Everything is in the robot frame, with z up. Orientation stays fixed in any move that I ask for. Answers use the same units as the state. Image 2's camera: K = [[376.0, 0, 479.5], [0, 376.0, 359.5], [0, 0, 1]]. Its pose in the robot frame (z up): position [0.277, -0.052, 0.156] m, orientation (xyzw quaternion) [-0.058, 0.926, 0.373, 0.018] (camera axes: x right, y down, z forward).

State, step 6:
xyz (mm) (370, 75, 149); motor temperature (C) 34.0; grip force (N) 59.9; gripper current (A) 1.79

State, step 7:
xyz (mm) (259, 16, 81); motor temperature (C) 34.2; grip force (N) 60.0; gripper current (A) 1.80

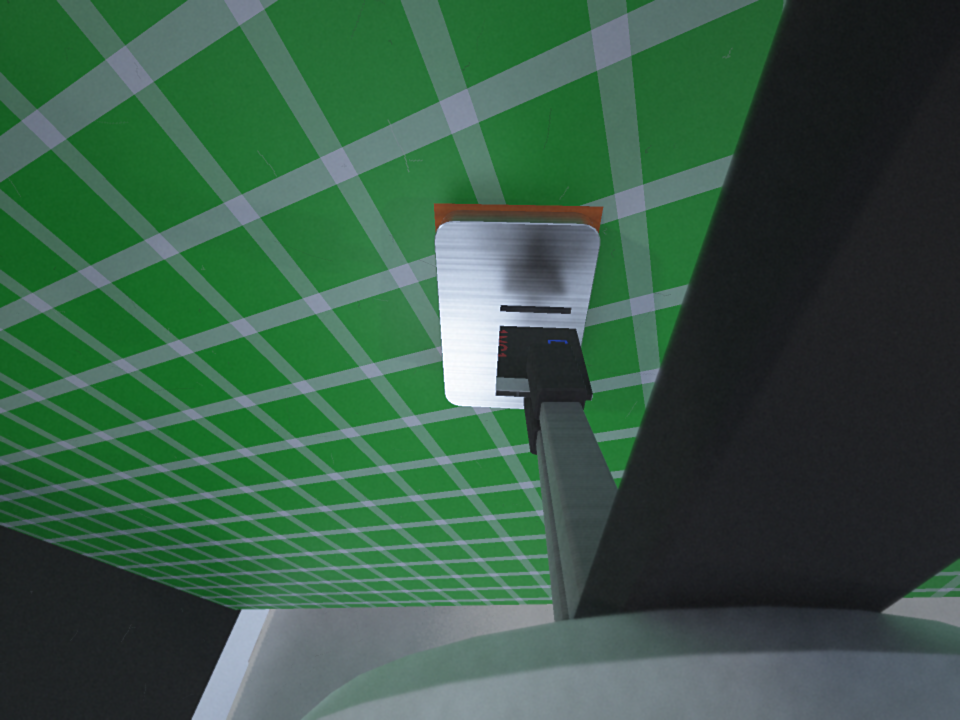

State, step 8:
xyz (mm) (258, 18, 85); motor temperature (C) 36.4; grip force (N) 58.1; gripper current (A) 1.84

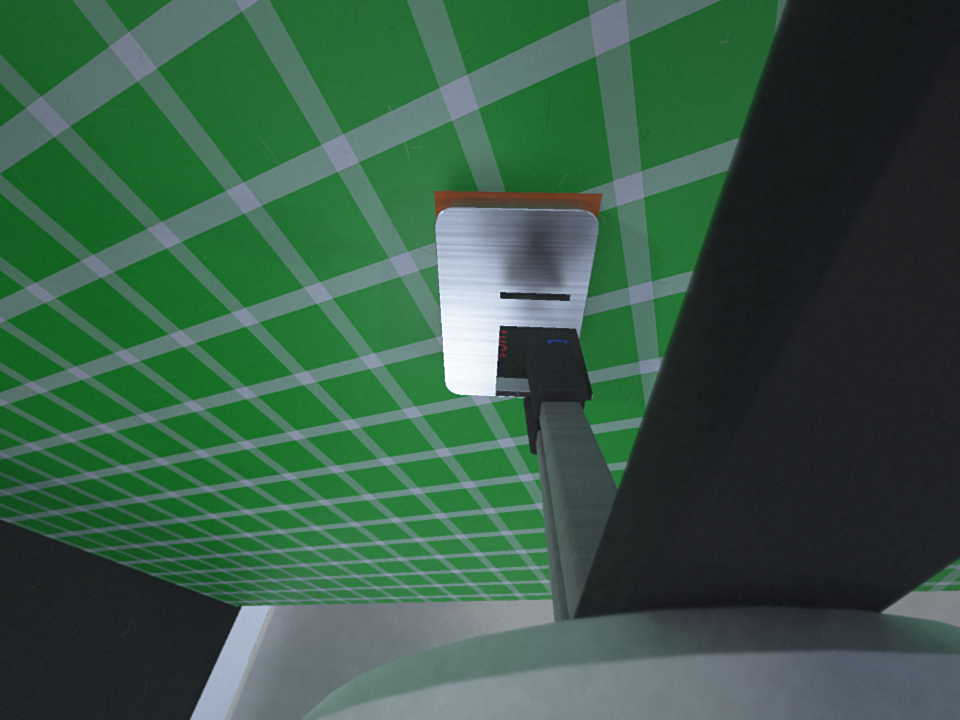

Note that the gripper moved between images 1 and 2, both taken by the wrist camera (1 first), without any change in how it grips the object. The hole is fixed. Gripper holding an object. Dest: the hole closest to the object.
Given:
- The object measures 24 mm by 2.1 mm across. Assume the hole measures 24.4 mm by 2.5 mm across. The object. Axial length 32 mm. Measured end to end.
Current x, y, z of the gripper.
(258, 18, 85)

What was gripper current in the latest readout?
1.84 A
